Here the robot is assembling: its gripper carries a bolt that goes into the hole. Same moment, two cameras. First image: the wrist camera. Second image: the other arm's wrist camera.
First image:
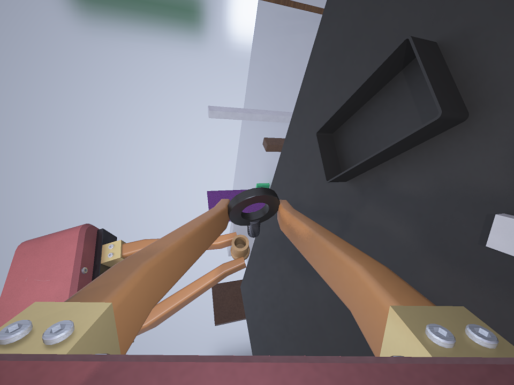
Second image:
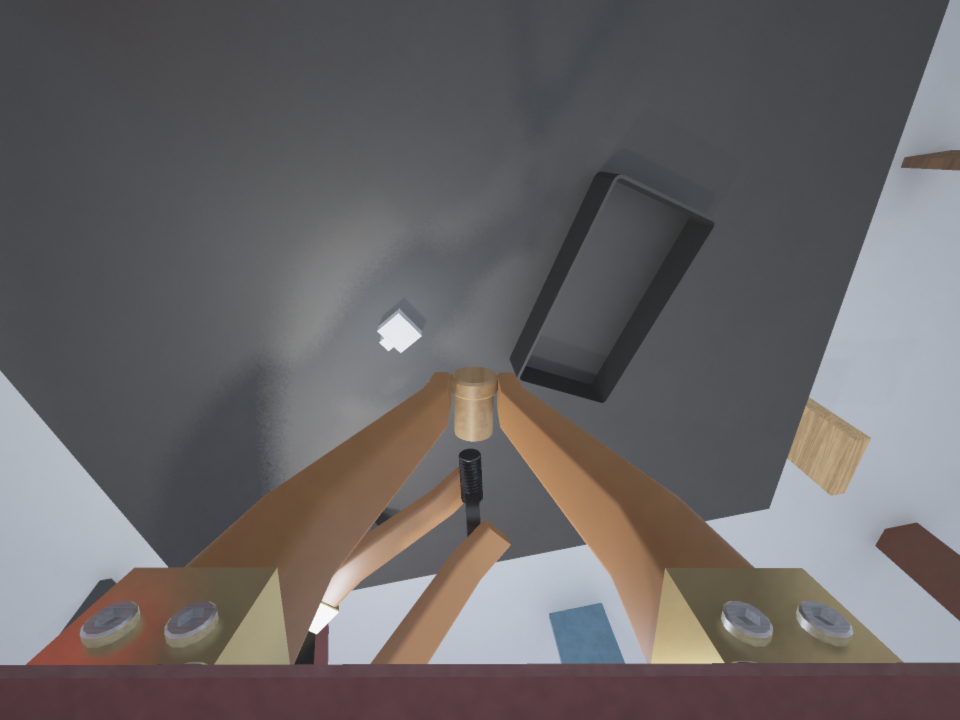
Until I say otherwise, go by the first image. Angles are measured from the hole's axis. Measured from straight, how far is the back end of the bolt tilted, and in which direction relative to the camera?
2.2°, away from the camera

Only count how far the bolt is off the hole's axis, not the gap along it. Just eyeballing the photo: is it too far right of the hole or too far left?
It's too far right.

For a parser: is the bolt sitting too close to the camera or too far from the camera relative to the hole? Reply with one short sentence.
It is too far from the camera.

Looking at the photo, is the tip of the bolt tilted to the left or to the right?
To the right.

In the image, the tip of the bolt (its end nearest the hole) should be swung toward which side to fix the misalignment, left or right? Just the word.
left

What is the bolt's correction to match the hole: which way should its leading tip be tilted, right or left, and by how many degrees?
Left, 2.6 degrees
